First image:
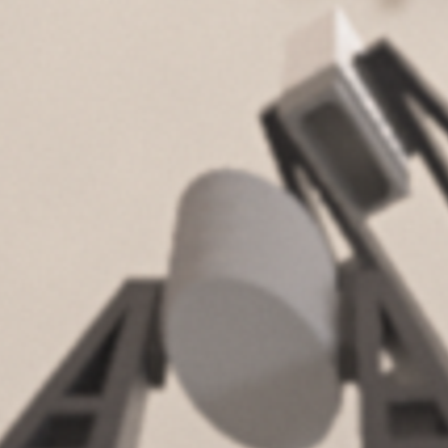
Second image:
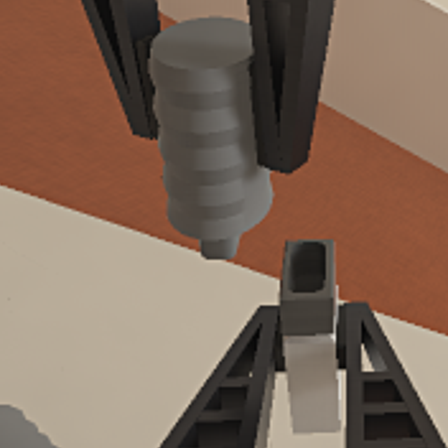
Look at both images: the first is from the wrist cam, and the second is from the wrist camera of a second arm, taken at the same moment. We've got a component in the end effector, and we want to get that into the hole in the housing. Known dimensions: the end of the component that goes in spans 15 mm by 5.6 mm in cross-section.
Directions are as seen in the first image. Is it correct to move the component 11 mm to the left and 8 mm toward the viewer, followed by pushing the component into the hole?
No. That move goes the wrong way. Tilt the component's back end 2 deg to the left, pivoting on its tip. Turn it 2 deg anticlockwise, as seen from its back end. Shift the component 11 mm to the right and 8 mm toward the viewer. Then guide it straight in.
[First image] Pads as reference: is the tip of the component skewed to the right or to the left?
Left
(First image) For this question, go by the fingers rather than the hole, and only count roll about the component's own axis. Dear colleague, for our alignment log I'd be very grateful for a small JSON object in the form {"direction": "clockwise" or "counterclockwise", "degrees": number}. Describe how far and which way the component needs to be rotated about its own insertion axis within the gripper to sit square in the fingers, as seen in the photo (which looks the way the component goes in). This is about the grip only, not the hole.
{"direction": "clockwise", "degrees": 28}
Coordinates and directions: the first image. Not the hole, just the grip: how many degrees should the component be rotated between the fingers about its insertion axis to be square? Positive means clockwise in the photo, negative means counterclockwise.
28°
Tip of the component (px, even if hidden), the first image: x=257, y=232
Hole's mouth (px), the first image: x=346, y=157
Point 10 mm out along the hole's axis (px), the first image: x=346, y=191
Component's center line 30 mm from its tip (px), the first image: x=254, y=358
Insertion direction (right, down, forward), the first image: [-0.07, -0.43, 0.90]
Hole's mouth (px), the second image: x=307, y=266
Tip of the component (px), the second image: x=223, y=236
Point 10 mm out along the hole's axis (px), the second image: x=303, y=214
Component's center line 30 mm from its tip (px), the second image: x=209, y=57
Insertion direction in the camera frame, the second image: [-0.01, 0.83, 0.56]
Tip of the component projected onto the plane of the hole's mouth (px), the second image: x=228, y=270
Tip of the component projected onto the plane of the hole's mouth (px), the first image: x=259, y=208
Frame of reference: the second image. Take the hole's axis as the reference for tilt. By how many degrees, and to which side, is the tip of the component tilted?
3° to the left
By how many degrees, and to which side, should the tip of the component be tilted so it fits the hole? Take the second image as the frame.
3° to the right
